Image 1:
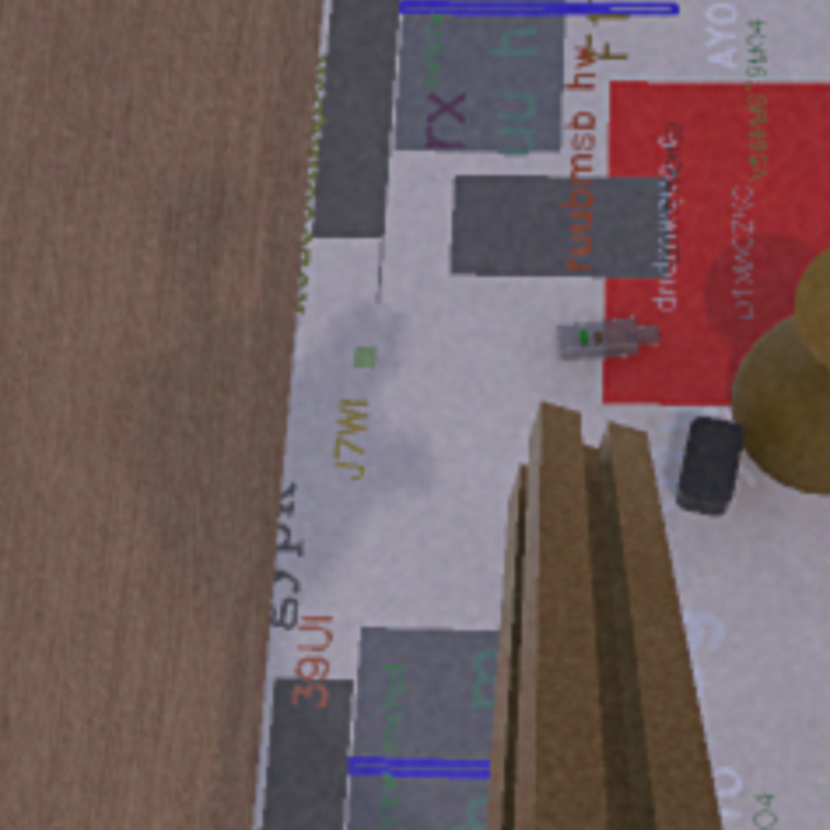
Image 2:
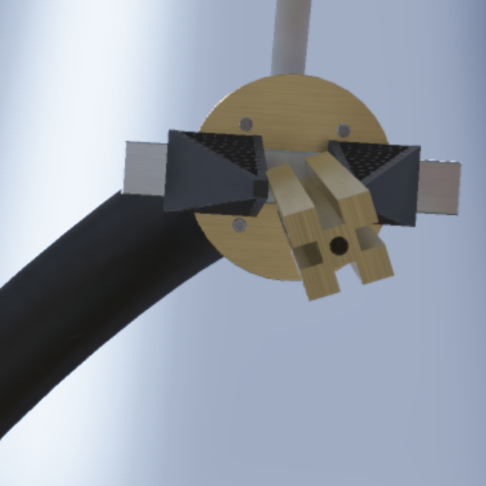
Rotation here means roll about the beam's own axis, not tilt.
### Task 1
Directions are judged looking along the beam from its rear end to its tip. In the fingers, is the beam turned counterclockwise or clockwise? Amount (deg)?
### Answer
21 deg clockwise

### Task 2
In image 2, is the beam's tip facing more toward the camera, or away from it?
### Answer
Toward
